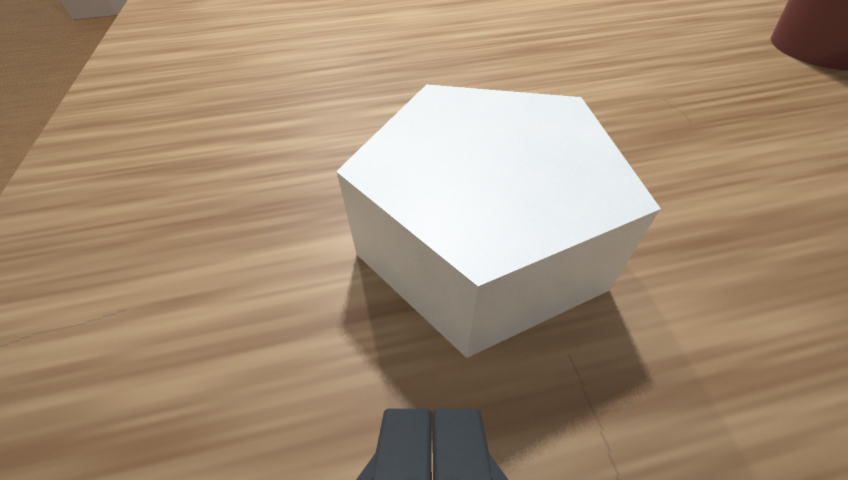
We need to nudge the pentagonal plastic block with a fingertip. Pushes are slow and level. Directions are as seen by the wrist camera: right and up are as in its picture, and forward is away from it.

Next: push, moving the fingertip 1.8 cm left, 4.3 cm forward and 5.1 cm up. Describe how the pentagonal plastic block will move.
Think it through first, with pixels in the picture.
The push goes from (432, 424) to (371, 195).
In the picture, it goes mostly up.
The center of mass is at (487, 203).
The push's line passes left of the center of mass.
Pushing up, left of the center of mass, turns it clockwise.
Answer: It slides, and turns clockwise by about 20° (seen from above).
